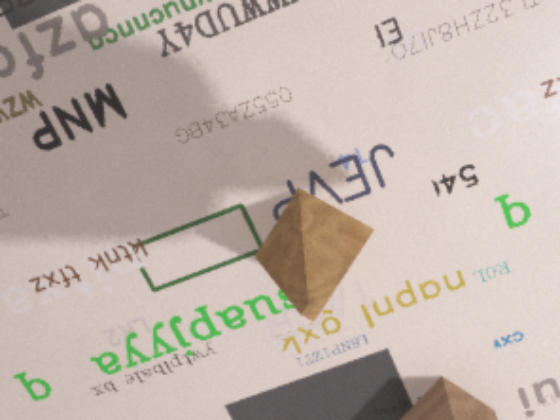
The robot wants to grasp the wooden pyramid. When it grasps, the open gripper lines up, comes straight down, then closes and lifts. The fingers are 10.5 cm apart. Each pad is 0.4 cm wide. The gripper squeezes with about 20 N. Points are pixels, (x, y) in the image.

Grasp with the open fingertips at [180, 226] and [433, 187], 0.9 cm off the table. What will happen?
It slips out as the fingers close.
